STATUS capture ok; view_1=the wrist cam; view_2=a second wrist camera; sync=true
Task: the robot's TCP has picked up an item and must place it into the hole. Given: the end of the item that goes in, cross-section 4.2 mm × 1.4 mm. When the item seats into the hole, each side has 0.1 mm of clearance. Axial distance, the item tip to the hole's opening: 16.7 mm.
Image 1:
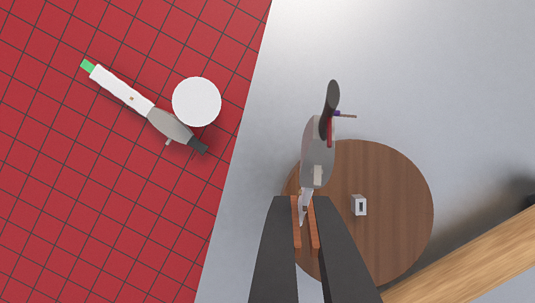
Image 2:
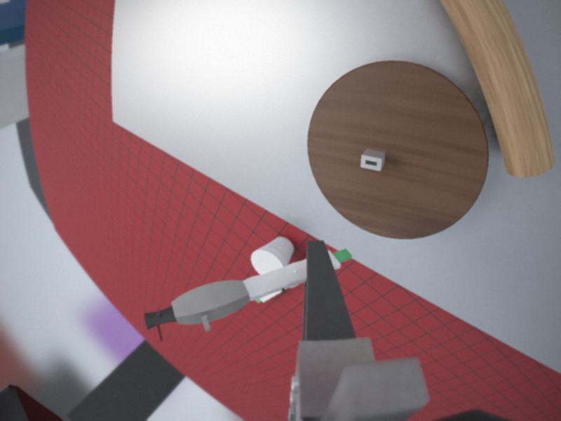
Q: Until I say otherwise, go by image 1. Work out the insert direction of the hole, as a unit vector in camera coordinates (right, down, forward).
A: [0.01, -0.09, 1.00]
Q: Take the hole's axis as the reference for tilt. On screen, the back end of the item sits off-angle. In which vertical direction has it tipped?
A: Up
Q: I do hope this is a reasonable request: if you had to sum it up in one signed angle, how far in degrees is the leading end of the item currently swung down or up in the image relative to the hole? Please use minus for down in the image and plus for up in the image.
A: -35°
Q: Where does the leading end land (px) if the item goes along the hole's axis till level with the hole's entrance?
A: (294, 208)
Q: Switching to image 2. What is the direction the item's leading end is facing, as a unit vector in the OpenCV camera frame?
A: [0.90, -0.24, 0.37]
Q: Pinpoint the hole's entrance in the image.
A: (371, 163)
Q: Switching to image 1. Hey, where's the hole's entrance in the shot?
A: (360, 207)
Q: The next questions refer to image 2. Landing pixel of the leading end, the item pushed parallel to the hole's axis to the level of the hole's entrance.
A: (360, 229)
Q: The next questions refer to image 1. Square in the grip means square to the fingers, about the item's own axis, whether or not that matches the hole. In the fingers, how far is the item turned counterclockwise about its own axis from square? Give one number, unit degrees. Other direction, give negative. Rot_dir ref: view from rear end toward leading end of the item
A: -6
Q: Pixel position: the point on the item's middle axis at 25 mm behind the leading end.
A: (304, 198)
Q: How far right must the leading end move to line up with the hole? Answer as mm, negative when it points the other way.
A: 30
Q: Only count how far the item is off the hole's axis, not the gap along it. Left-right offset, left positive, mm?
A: 30 mm
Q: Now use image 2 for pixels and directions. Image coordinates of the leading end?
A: (348, 253)
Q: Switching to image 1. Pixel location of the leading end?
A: (297, 220)
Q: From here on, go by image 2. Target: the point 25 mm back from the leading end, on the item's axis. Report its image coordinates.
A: (289, 275)
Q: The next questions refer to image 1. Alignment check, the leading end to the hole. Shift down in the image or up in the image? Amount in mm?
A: 1 mm up
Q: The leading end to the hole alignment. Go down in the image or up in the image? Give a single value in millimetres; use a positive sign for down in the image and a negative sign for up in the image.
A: -1
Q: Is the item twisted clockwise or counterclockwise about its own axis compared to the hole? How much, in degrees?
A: 8° clockwise
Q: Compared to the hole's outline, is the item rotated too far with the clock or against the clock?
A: with
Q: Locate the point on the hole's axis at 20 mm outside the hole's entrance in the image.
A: (377, 222)
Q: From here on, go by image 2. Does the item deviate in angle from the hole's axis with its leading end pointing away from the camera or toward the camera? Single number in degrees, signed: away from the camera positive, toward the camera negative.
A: -11
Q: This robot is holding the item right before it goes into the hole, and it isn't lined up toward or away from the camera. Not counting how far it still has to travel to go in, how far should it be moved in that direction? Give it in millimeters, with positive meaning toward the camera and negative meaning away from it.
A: +29 mm
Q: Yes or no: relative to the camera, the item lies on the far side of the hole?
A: Yes
